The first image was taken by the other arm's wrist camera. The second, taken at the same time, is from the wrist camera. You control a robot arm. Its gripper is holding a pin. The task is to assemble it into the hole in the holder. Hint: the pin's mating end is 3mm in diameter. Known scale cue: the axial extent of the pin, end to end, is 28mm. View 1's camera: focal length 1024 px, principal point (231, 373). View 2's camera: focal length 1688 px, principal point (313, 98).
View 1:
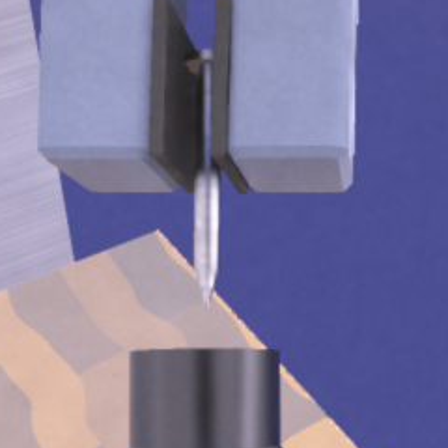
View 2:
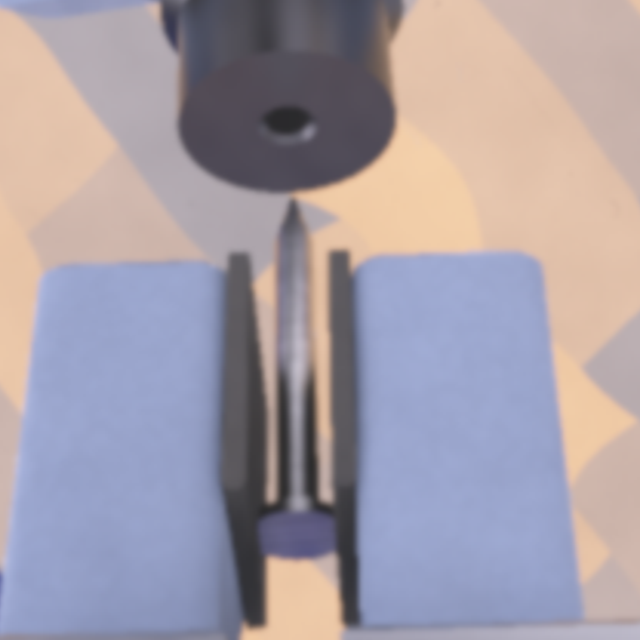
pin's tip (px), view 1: (206, 306)
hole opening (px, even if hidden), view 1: (204, 351)
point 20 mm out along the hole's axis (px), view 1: (203, 174)
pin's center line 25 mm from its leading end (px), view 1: (209, 87)
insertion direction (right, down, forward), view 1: [0.01, 1.00, -0.02]
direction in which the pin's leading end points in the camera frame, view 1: [-0.01, 1.00, 0.01]
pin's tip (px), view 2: (293, 198)
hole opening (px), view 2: (287, 125)
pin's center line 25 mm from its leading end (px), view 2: (297, 490)
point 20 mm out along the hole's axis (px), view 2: (298, 344)
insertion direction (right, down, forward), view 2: [-0.05, -0.75, 0.66]
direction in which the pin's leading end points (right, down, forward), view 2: [-0.02, -0.73, 0.68]
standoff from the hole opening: 5.3 mm
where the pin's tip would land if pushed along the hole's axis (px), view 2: (290, 145)
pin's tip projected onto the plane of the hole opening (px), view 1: (206, 352)

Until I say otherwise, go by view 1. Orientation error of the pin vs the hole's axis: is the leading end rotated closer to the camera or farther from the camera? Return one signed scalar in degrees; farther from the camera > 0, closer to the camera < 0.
+2

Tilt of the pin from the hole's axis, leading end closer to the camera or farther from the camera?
farther

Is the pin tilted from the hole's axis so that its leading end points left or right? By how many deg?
left, 1°

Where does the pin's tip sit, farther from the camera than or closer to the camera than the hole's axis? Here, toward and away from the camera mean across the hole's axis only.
farther

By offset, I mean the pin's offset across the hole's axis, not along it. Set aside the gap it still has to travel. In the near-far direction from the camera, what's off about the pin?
It's too far from the camera.

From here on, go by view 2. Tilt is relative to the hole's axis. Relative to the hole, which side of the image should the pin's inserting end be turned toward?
Left

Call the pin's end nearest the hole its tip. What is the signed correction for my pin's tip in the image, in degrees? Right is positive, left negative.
-2°
